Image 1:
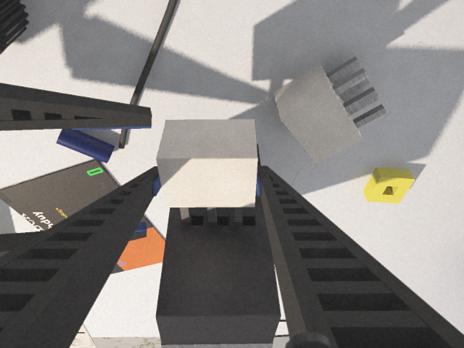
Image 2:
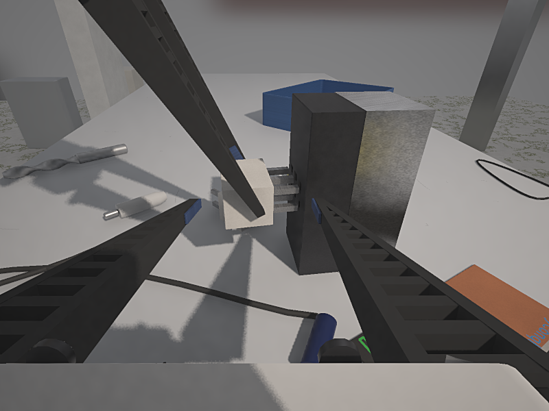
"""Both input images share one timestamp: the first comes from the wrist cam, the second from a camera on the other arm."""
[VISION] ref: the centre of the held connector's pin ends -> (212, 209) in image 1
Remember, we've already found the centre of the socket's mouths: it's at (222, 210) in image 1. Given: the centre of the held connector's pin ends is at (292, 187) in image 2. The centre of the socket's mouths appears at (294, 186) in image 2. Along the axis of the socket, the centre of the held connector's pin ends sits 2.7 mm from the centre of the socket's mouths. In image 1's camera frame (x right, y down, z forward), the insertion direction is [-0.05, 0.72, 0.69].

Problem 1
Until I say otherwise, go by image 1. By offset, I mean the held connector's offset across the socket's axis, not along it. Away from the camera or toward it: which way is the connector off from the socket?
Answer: toward
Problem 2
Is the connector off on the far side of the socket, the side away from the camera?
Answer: No
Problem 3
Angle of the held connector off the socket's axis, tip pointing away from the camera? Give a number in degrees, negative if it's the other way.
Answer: -0.1
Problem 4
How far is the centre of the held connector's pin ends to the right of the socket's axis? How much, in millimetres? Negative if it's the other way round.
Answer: -4.7
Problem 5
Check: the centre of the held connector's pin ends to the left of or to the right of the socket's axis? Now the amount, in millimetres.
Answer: Left, 4.7 mm
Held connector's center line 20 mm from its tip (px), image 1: (211, 178)
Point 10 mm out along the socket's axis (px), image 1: (223, 195)
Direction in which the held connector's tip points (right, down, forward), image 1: [0.00, 0.73, 0.69]
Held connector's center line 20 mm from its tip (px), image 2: (260, 190)
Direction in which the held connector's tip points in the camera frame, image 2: [0.98, -0.09, 0.17]
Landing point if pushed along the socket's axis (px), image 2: (296, 187)
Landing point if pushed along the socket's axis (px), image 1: (212, 212)
